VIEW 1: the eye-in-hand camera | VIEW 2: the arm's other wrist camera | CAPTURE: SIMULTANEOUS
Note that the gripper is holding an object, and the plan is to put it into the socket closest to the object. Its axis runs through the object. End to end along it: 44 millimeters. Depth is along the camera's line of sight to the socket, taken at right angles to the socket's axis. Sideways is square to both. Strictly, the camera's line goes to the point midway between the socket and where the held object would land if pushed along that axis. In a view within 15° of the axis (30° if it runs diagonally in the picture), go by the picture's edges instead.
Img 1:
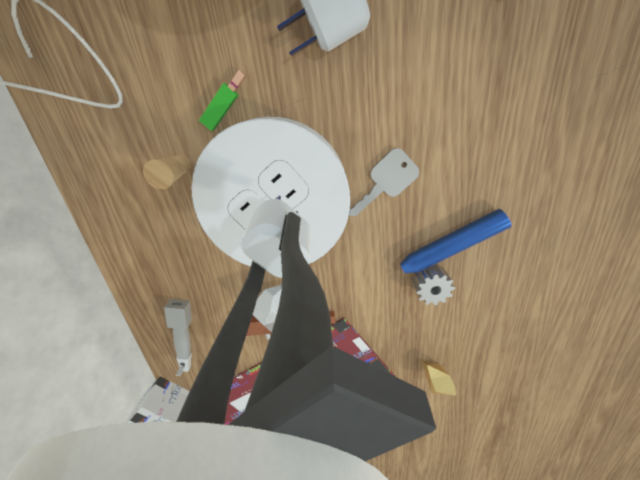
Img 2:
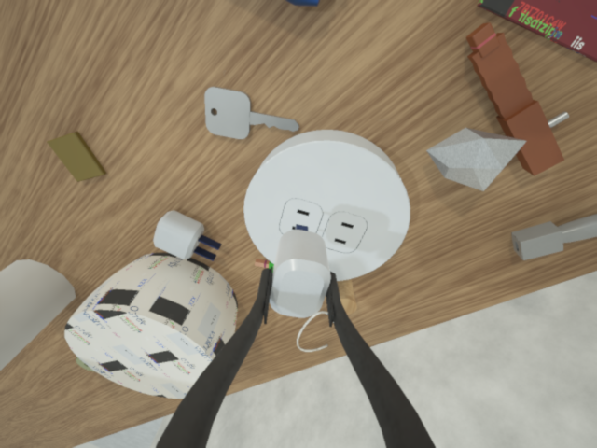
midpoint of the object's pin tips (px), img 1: [285, 206]
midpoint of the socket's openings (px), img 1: [283, 186]
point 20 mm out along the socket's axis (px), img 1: [279, 196]
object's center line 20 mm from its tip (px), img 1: [281, 226]
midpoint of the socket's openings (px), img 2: [300, 221]
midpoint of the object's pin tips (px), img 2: [299, 236]
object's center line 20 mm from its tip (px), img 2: [299, 258]
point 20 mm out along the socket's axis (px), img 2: [296, 240]
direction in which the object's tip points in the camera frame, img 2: [0.00, -0.47, 0.88]
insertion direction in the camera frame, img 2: [0.12, -0.55, 0.83]
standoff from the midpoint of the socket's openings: 24 mm
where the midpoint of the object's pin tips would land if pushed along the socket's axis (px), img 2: [303, 213]
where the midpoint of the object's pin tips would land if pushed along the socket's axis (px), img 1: [289, 193]
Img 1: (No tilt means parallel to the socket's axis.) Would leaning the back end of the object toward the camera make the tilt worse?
No
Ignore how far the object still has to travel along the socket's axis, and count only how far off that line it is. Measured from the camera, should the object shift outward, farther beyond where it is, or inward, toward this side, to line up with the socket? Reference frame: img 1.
Inward
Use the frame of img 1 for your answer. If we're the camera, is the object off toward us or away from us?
away from us
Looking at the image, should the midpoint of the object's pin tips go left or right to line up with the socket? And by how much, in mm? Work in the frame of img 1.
5 mm left
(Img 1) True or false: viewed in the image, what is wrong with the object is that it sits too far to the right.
True
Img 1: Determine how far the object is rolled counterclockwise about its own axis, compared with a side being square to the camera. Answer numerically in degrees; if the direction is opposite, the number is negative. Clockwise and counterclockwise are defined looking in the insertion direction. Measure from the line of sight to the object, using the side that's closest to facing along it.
-32.4
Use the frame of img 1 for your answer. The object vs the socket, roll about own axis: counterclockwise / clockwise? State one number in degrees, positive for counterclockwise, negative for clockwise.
2.9
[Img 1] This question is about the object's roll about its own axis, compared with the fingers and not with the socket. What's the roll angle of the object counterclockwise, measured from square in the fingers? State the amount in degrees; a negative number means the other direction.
-8.4
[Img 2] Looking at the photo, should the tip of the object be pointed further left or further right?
It should be pointed further right.
